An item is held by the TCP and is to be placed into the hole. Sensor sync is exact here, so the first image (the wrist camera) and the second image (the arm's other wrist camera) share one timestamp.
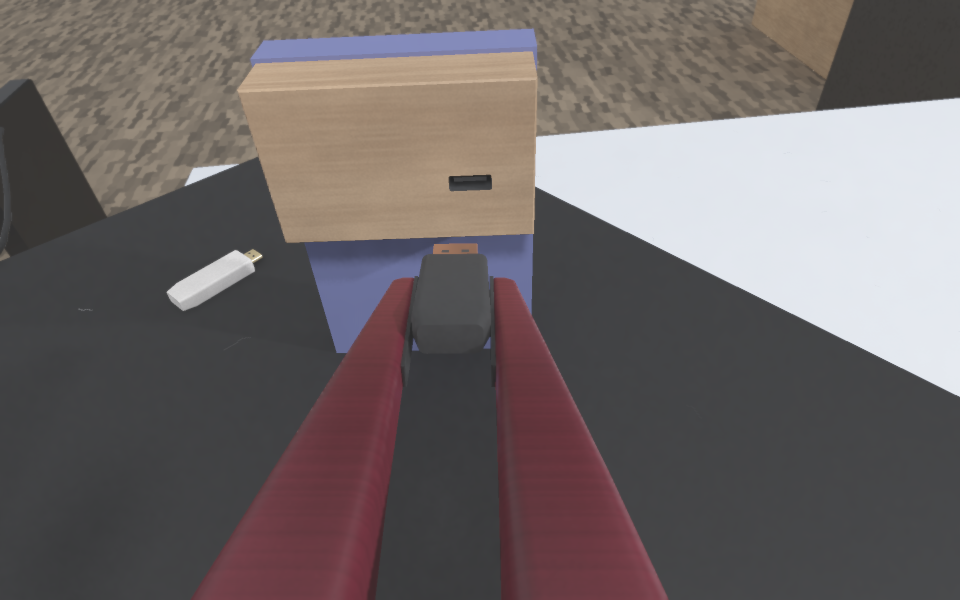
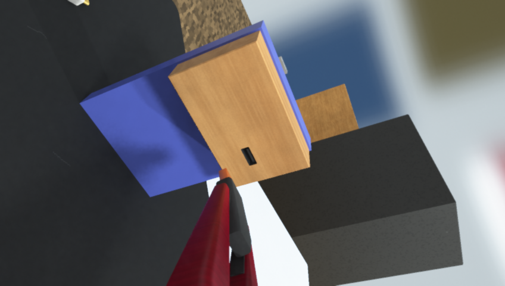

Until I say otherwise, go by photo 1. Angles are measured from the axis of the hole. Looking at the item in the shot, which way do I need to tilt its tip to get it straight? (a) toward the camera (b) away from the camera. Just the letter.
a
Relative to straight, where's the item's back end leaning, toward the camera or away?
It's leaning toward the camera.
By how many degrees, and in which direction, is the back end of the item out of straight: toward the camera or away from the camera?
16°, toward the camera
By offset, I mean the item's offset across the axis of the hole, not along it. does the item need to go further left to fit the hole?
no
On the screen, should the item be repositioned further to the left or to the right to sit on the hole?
It should be repositioned further to the right.
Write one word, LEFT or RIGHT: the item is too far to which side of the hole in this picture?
LEFT
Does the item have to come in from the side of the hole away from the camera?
Yes
